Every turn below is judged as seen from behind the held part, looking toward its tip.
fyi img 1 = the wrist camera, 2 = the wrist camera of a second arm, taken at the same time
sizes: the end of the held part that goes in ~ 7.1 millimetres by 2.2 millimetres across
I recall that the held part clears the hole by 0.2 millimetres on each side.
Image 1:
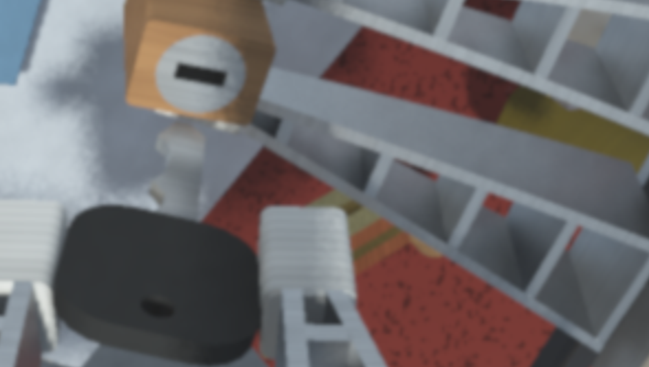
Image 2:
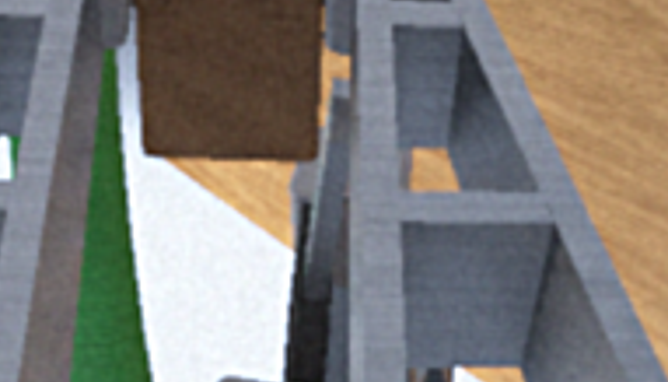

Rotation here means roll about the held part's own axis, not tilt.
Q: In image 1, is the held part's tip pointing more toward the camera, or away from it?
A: away

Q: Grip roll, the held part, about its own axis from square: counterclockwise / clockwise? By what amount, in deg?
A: clockwise, 13 degrees

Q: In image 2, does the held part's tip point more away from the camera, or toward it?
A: toward

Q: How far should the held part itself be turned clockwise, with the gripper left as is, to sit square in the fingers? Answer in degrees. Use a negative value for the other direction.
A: -13
